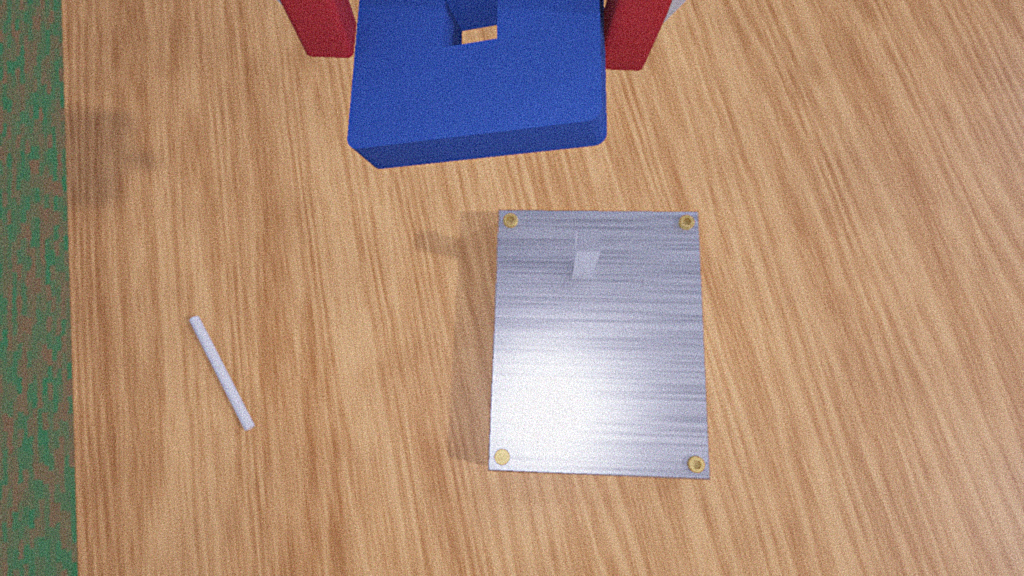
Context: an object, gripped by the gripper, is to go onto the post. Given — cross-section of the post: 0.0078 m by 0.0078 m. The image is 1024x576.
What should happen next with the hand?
Tilt the object's top 12° right, pivoting on its bottom. Move the object 25.1 mm right and 4.3 mm to the near side. Then push it straight on.
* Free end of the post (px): (588, 240)
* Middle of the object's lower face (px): (485, 49)
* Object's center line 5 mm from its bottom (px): (476, 31)
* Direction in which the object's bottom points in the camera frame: [0.26, 0.21, 0.94]
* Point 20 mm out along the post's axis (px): (593, 219)
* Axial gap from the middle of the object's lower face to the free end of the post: 93.7 mm
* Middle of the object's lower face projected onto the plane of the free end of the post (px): (515, 226)
